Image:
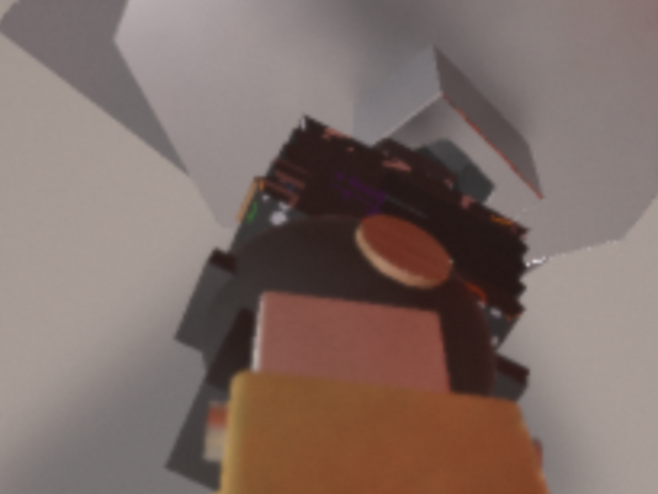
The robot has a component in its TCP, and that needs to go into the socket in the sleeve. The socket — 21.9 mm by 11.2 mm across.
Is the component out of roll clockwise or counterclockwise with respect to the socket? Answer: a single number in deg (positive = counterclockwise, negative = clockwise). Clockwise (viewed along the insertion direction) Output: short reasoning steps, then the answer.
Across its leading end, its midline runs from (362, 150) to (453, 196)
Matched to the socket, that would run from (374, 135) to (440, 210)
So it's rolled about 23° counterclockwise
Final answer: 23

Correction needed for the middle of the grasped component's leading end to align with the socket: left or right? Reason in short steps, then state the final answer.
Leading end at (408, 173), socket at (451, 179)
Gap along the axis ≈ 9.9 mm
Pushed straight in, it lands at (405, 146)
Its miss has a component of 41.1 px left
Scale that way ≈ 5.05 px/mm
Offset = 41.1 / 5.05 = 8.1 mm
Final answer: right

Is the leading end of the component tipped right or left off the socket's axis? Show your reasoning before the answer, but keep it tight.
Leading end at (408, 173)
30 mm back along its center line: (384, 242)
If it were straight, that would be at (416, 270)
The difference has a component of 28.1 px left
At about 6.11 px/mm, that's 28.1 / 6.11 = 4.6 mm
Its back end leans asin(4.6 / 30) = 9° that way, so its leading end points right
Final answer: right

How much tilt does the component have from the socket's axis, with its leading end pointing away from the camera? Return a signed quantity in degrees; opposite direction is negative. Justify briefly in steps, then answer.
Leading end at (408, 173)
30 mm back along its center line: (384, 242)
If it were straight, that would be at (416, 270)
The difference has a component of 28.0 px closer to the camera
At about 4.84 px/mm, that's 28.0 / 4.84 = 5.8 mm
Its back end leans asin(5.8 / 30) = 11° that way, so its leading end points farther from the camera
Final answer: 11

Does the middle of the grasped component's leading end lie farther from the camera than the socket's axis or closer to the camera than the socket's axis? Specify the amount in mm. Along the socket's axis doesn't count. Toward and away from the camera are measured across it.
closer, 8.9 mm
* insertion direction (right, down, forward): [0.00, -0.77, 0.64]
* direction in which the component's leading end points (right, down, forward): [0.18, -0.64, 0.75]
